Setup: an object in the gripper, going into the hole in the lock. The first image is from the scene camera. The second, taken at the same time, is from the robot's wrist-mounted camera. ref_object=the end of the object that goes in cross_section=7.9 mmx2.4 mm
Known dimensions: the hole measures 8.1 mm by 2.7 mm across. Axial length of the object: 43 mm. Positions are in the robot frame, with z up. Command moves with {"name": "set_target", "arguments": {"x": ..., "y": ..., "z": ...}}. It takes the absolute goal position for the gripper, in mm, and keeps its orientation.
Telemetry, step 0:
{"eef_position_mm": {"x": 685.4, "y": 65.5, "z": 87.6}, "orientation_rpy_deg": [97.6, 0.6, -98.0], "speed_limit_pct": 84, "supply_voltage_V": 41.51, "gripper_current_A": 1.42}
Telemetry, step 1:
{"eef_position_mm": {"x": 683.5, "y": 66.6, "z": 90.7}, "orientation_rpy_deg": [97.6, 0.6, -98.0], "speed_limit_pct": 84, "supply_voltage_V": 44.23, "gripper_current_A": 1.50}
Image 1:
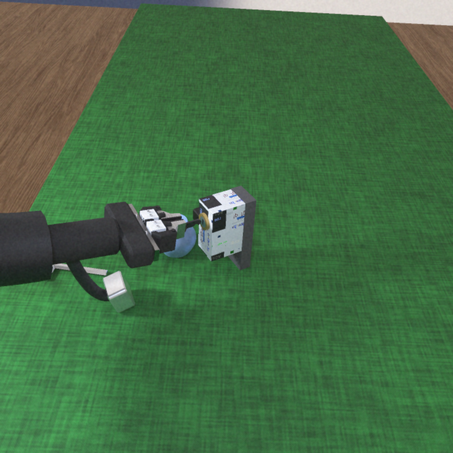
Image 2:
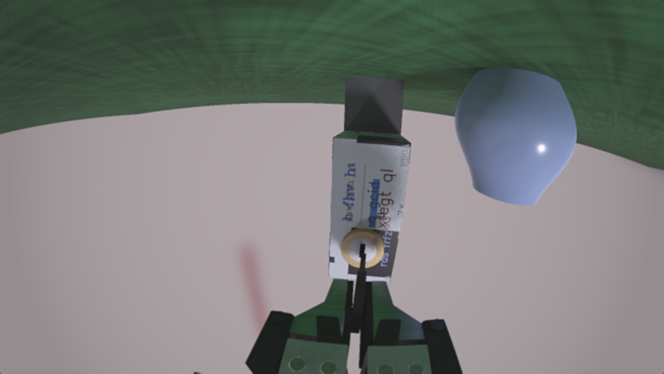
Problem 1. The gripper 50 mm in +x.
{"name": "set_target", "arguments": {"x": 733.5, "y": 66.6, "z": 90.7}}
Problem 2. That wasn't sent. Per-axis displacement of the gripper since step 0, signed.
{"x": -1.9, "y": 1.1, "z": 3.1}
